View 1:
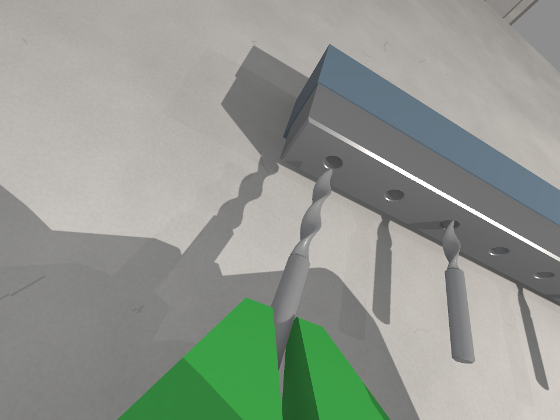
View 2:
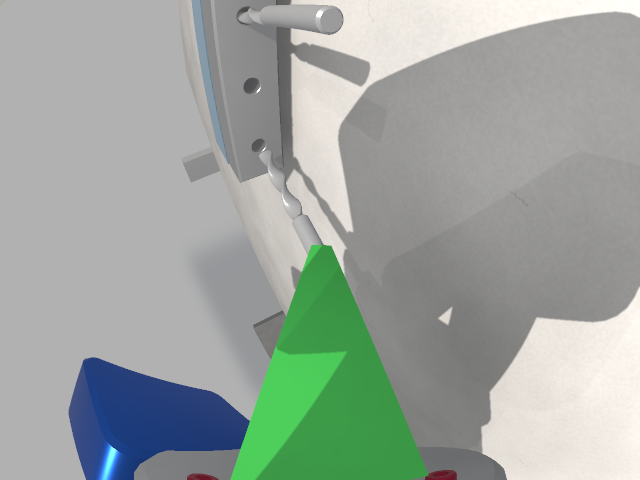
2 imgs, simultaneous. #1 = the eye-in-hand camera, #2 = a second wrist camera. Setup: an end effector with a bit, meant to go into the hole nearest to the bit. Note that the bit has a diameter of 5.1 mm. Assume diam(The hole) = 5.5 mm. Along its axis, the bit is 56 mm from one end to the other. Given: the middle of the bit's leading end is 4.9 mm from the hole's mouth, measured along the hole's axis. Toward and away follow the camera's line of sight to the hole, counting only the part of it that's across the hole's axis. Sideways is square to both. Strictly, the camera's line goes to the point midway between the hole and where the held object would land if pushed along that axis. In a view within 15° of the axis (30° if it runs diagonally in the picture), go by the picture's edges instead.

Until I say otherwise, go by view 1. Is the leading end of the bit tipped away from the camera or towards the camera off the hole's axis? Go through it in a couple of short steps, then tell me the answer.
If it were straight, the bit would be seen about 47° from end-on
It's seen about 40° from end-on
Its tail end leans 47 - 40 = 7° towards the camera, so its leading end points away from the camera
=> Away

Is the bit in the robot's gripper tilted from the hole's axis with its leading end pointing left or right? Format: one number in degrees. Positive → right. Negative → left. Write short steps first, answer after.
Leading end at [327, 174]
30 mm back along its center line: [300, 256]
If it were straight, that would be at [308, 266]
The difference has a component of 9.5 px left
At about 4.33 px/mm, that's 9.5 / 4.33 = 2.2 mm
Its tail end leans asin(2.2 / 30) = 4° that way, so its leading end points right
=> 4

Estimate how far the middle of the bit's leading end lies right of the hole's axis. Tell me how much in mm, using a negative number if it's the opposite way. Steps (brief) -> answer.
Leading end at [327, 174], hole at [332, 163]
Gap along the axis ≈ 4.9 mm
Pushed straight in, it lands at [330, 162]
Its miss has a component of 2.8 px left
Scale that way ≈ 3.32 px/mm
Offset = 2.8 / 3.32 = 0.8 mm
=> -0.8
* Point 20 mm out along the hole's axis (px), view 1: [322, 216]
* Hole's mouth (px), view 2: [259, 146]
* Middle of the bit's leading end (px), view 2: [265, 153]
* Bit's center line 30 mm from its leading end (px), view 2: [298, 216]
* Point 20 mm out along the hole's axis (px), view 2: [282, 174]
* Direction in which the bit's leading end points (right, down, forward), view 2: [-0.43, -0.79, 0.42]
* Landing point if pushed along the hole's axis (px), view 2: [260, 147]

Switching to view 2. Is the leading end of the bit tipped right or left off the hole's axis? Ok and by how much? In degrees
Right, 8 degrees
